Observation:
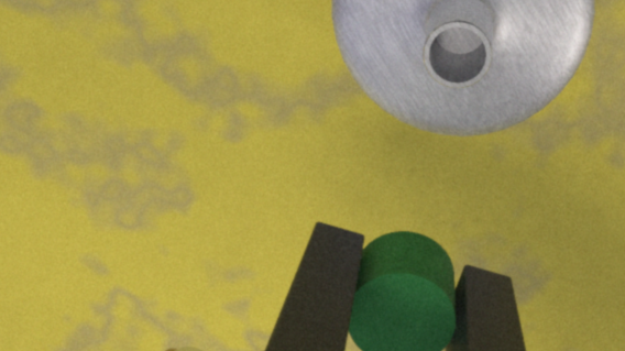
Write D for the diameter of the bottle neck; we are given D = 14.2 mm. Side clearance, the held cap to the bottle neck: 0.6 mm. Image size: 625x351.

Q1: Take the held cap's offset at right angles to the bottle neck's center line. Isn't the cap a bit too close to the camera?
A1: No
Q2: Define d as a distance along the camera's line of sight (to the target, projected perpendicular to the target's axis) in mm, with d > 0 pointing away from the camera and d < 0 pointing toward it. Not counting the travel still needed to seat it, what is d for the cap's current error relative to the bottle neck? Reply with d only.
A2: 33
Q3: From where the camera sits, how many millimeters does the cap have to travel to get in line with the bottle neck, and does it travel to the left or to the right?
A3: 5 mm, to the right
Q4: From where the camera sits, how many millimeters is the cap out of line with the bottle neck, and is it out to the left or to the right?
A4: 5 mm, to the left
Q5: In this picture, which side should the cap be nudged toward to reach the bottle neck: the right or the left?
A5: It should be nudged toward the right.
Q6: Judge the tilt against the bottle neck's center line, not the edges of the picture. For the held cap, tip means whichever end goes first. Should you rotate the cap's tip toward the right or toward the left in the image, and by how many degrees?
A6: Toward the right, 2°
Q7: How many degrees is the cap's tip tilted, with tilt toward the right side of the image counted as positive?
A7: -2°
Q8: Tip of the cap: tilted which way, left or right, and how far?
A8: 2° to the left
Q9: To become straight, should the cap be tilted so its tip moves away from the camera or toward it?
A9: It should be tilted so its tip moves toward the camera.
